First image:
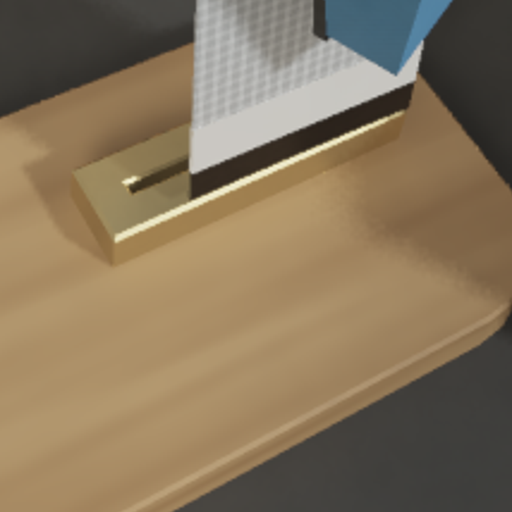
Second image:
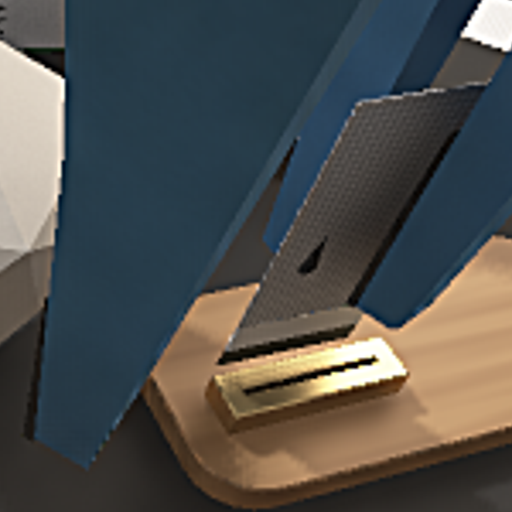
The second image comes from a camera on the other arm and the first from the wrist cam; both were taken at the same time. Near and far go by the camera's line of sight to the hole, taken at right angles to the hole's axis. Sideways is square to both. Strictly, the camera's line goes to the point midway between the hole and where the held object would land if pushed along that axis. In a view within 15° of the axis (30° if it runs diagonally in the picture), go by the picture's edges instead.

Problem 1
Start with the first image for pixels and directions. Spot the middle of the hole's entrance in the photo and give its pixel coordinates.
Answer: [245, 137]
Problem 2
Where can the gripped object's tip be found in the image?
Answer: [302, 151]
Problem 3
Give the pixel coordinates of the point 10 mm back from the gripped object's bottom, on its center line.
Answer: [311, 80]
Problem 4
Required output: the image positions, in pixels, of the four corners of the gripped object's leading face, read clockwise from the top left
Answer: [193, 195], [401, 106], [404, 109], [195, 199]
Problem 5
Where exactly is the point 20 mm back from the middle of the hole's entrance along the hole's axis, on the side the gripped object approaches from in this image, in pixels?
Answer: [268, 3]
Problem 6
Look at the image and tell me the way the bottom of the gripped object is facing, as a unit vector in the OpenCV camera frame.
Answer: [-0.07, 0.68, 0.73]
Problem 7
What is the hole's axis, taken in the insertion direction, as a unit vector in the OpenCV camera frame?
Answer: [-0.12, 0.62, 0.77]
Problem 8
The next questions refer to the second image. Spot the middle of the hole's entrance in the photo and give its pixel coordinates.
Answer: [311, 374]
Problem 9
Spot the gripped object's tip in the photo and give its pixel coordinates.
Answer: [283, 350]
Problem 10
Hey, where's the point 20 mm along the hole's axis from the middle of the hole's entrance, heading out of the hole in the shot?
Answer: [357, 289]
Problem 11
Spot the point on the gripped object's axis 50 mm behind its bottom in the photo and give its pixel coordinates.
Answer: [430, 113]
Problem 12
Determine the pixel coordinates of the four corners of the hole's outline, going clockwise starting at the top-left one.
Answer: [243, 388], [374, 356], [378, 361], [246, 393]
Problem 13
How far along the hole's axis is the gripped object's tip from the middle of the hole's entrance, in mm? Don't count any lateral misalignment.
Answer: 2 mm
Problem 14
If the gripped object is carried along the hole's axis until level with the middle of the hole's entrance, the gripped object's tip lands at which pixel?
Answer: [279, 357]
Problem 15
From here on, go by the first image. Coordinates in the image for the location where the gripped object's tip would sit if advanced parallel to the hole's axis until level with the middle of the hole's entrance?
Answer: [300, 161]
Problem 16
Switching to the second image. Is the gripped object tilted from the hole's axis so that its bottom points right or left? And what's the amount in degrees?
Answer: Left, 4 degrees
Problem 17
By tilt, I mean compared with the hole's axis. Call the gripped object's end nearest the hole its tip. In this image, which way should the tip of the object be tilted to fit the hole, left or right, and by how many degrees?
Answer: Right, 4 degrees
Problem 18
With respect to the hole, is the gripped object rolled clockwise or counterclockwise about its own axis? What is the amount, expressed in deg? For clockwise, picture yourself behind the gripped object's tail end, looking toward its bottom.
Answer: Clockwise, 1 degree
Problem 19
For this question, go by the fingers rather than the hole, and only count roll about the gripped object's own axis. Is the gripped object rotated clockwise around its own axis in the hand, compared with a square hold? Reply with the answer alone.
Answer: Yes
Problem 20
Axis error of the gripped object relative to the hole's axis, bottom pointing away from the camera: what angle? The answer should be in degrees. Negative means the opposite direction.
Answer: 3
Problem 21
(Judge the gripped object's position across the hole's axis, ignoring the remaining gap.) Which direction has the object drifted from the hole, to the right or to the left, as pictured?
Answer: It has drifted to the left.
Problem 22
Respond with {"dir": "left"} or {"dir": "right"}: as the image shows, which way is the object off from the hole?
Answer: {"dir": "left"}
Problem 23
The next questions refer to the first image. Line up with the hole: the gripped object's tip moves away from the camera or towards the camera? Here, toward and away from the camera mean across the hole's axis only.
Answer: Away
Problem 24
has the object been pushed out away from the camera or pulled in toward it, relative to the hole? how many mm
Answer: pulled in toward the camera, 1 mm
